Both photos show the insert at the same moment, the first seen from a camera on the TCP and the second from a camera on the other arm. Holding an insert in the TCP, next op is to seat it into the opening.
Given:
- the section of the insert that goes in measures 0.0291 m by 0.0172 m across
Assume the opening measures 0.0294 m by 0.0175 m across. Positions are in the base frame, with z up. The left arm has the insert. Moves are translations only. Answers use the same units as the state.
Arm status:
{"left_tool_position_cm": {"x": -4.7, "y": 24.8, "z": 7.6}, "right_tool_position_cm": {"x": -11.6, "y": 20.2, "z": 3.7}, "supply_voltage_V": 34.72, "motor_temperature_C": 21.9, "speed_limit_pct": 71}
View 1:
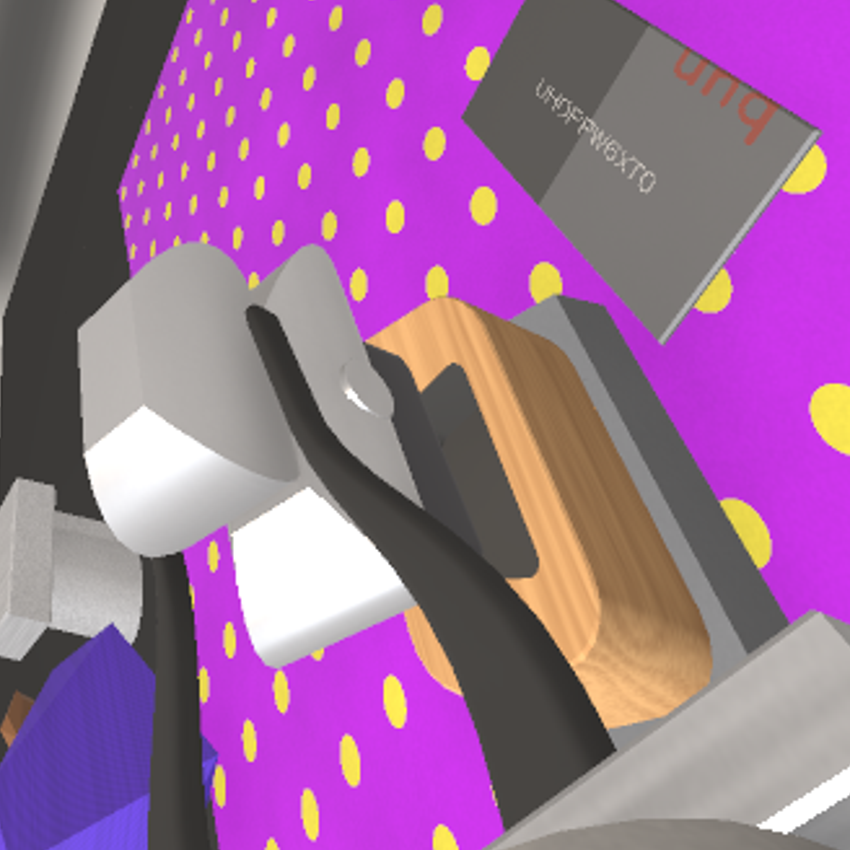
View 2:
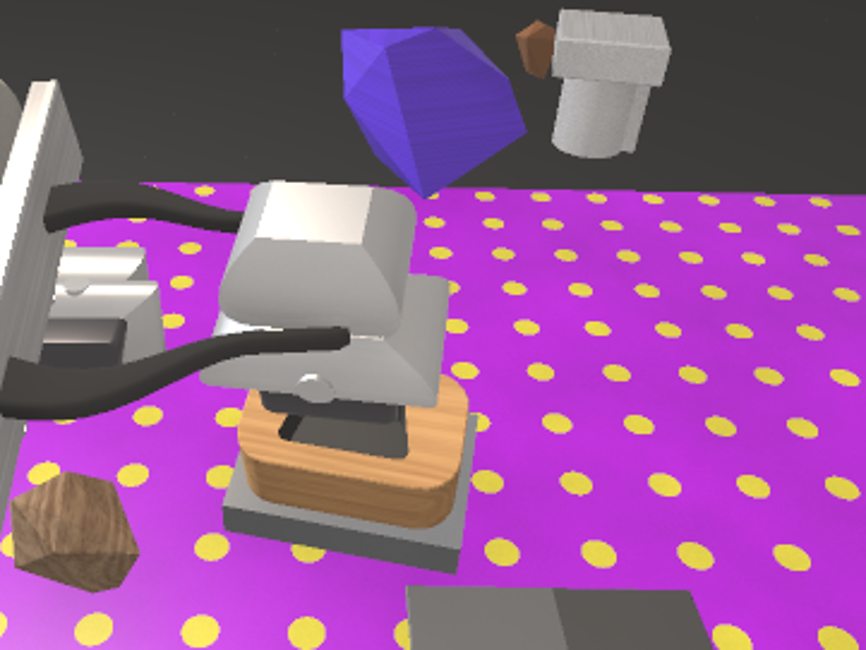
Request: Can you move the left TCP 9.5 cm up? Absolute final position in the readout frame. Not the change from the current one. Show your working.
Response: Now at {"x": -4.7, "y": 24.8, "z": 7.6}
Move by {"x": 0.0, "y": 0.0, "z": 9.5}
x: -4.7 + 0.0 = -4.7
y: 24.8 + 0.0 = 24.8
z: 7.6 + 9.5 = 17.1
So: {"x": -4.7, "y": 24.8, "z": 17.1}
